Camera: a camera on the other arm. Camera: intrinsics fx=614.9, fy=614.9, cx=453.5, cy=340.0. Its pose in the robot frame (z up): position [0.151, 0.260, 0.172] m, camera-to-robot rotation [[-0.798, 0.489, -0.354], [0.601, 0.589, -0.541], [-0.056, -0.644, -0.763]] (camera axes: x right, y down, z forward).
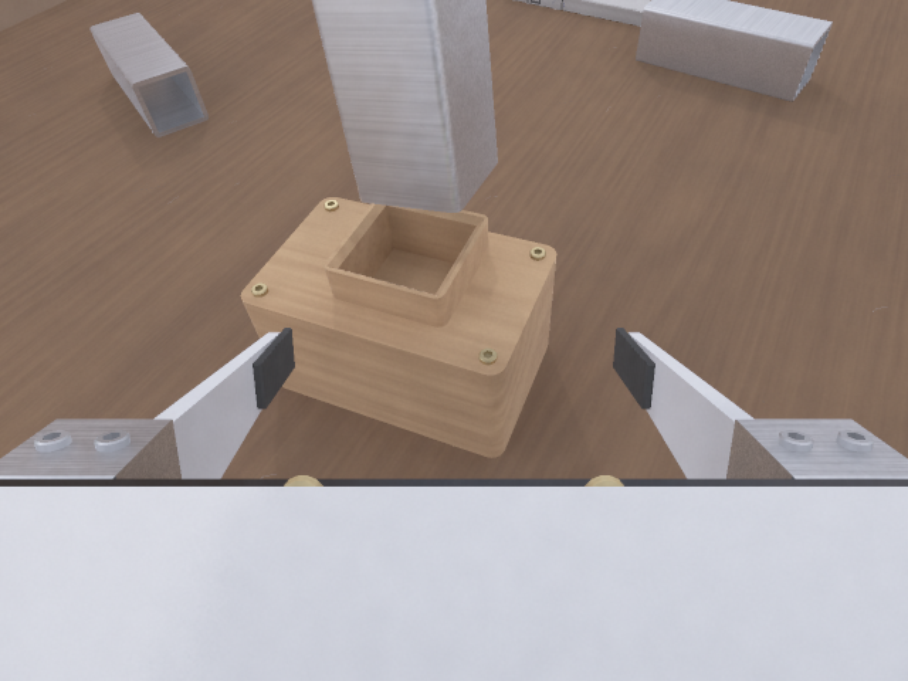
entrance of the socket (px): (408, 241)
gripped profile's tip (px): (430, 180)
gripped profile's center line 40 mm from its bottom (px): (406, 24)
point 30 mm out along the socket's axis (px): (394, 150)
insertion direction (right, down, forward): [0.06, 0.64, 0.76]
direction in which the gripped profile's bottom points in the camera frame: [0.12, 0.74, 0.66]
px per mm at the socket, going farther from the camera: 2.3
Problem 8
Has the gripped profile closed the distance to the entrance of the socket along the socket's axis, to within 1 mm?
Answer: no
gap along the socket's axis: 16 mm
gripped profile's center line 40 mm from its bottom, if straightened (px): (415, 31)
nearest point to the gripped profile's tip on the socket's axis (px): (401, 195)
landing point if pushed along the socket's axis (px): (435, 226)
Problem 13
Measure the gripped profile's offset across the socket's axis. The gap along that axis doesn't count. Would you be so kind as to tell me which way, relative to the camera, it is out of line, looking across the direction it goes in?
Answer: Away from the camera
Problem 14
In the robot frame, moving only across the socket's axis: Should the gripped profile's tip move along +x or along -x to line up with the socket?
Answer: +x
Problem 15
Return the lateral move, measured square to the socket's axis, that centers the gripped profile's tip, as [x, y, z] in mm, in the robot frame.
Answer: [10.0, 0.3, 0.0]
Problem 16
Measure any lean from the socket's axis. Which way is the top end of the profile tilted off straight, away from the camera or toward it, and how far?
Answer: Away from the camera, 8 degrees
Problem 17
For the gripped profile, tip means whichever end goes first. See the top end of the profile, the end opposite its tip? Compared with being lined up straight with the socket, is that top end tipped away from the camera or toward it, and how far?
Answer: Away from the camera, 8 degrees.
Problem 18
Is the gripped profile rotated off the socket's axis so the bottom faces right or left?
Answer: right
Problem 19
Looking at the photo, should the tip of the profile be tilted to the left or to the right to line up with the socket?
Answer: To the left.
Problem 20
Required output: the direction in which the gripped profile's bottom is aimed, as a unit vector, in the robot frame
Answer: [0.03, 0.15, -0.99]
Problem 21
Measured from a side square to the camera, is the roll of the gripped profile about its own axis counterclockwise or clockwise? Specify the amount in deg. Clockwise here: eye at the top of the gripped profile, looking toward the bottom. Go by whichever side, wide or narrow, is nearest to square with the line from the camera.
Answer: clockwise, 29°
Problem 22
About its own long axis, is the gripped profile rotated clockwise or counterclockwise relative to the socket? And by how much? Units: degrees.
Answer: 0°
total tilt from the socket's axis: 9°
